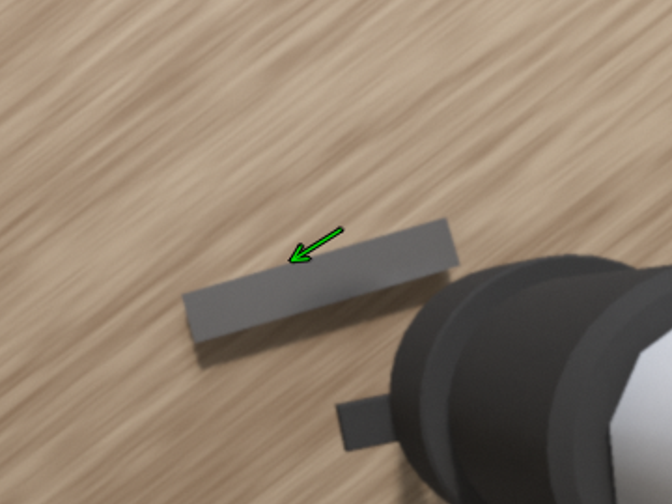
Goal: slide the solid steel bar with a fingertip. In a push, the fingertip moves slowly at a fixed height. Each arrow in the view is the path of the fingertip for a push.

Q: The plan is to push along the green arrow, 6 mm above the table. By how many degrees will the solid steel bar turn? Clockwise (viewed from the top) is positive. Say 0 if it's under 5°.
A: 0
